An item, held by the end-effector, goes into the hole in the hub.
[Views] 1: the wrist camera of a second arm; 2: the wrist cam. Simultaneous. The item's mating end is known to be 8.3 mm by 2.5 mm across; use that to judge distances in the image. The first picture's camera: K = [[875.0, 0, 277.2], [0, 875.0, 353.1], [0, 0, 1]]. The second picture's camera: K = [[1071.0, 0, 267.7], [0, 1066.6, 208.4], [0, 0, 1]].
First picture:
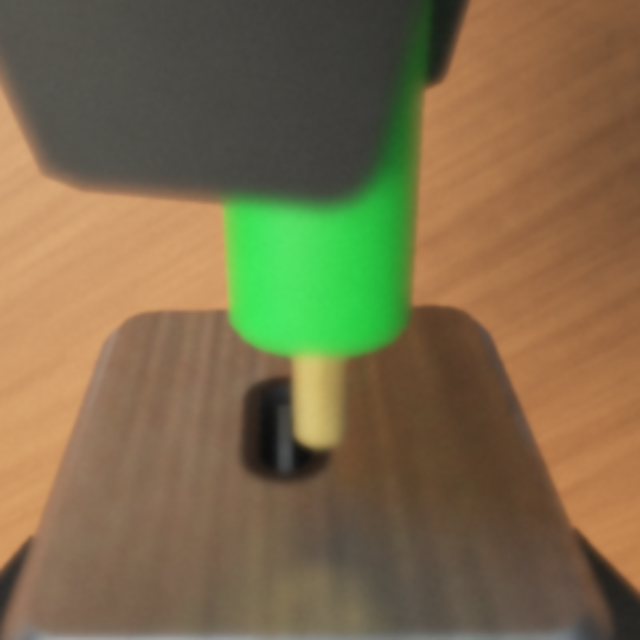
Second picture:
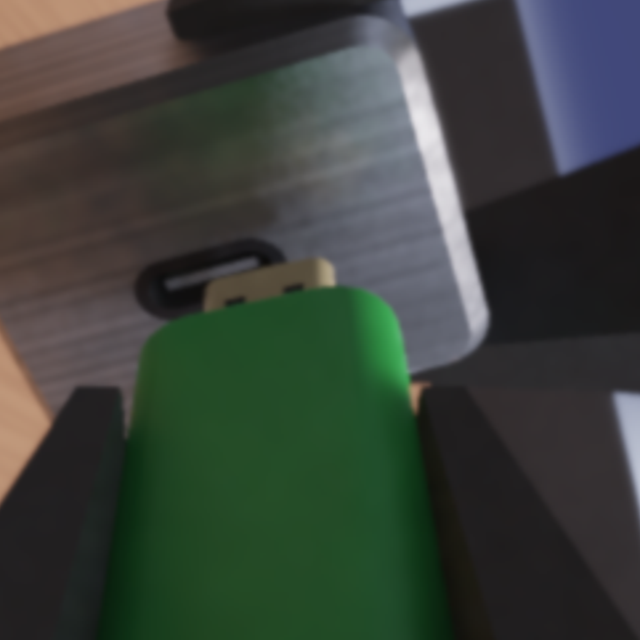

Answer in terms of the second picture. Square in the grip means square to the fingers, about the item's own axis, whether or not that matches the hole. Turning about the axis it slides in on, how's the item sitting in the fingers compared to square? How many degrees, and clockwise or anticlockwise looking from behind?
15.3 degrees anticlockwise

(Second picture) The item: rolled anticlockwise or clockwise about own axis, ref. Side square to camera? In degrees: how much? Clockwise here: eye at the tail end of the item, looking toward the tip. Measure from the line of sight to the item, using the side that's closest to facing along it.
Anticlockwise, 14.7°

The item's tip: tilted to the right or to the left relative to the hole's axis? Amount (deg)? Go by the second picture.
0.0°

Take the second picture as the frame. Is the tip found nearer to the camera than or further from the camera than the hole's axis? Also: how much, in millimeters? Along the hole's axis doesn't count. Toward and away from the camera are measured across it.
Nearer, 3.5 mm

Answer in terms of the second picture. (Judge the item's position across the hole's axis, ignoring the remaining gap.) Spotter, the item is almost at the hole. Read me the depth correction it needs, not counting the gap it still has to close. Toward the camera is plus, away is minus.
-3.5 mm

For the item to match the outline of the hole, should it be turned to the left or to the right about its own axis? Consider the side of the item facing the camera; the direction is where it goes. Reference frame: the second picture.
Left

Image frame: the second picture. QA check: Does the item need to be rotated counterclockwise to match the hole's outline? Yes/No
Yes

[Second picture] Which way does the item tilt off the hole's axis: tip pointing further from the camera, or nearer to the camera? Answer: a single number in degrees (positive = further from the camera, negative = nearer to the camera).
0.0
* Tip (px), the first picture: (320, 402)
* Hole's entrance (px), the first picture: (284, 425)
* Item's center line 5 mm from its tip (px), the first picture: (320, 318)
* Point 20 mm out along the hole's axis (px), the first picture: (276, 86)
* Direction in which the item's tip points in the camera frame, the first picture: [0.02, 0.86, 0.51]
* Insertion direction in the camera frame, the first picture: [0.02, 0.86, 0.51]
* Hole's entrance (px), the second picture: (210, 280)
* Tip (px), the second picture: (269, 281)
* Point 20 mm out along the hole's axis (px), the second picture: (195, 496)
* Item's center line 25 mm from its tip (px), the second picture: (272, 610)
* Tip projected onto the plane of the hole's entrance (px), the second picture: (268, 240)
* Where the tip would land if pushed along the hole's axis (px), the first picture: (320, 475)

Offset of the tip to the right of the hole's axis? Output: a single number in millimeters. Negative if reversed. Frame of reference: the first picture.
+2.0

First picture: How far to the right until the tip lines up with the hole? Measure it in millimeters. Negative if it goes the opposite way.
-2.0
